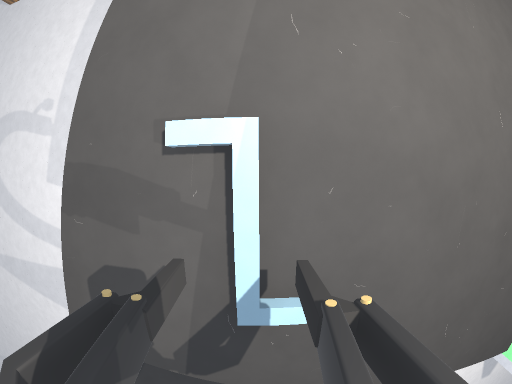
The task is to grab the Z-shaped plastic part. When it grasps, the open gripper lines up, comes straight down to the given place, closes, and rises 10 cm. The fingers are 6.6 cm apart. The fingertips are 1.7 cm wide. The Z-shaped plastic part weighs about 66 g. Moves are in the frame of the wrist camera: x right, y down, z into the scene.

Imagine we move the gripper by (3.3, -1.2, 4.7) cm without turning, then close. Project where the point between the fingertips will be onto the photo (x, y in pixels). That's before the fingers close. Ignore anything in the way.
(286, 238)

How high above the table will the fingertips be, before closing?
0.3 cm

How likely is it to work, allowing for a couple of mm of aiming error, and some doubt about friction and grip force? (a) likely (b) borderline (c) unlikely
c

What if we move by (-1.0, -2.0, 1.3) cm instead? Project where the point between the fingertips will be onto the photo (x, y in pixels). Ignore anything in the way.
(224, 236)

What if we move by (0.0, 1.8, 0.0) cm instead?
(240, 301)

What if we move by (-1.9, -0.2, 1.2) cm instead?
(211, 264)

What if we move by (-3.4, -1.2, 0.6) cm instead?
(185, 251)

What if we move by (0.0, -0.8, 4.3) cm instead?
(243, 244)
